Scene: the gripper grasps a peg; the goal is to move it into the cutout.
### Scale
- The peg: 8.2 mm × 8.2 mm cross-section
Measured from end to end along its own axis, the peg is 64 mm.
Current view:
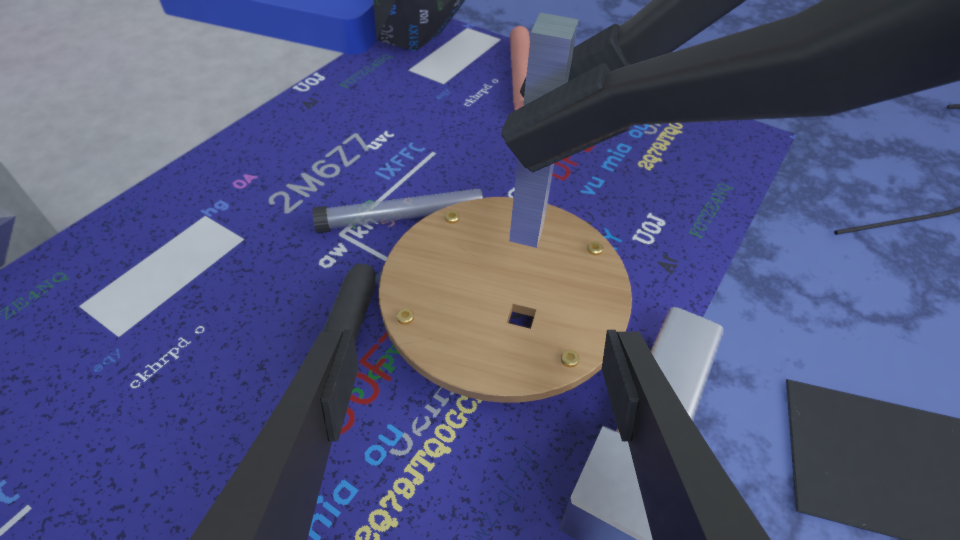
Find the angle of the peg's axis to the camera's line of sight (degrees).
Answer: 42°

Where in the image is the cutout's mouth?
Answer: [521, 316]

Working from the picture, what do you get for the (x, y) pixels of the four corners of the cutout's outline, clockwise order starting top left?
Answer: [512, 303], [536, 309], [530, 328], [506, 322]

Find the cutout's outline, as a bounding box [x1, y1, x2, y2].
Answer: [506, 303, 536, 328]

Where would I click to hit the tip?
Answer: [526, 234]

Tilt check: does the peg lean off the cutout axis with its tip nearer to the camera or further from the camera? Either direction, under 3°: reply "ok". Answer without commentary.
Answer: ok

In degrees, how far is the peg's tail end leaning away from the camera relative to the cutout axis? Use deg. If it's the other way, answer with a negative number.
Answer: -2

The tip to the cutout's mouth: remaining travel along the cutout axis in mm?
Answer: 51 mm

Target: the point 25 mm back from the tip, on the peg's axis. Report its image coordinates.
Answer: [535, 169]

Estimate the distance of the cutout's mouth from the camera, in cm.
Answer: 21.2 cm

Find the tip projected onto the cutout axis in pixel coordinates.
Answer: [532, 216]

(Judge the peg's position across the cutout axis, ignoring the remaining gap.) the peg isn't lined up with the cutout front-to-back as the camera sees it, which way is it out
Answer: forward, toward the camera

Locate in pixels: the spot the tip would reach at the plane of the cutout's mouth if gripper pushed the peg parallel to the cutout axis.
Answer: [516, 333]

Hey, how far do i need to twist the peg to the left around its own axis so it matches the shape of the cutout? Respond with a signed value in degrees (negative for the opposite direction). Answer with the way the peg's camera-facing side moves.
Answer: 0
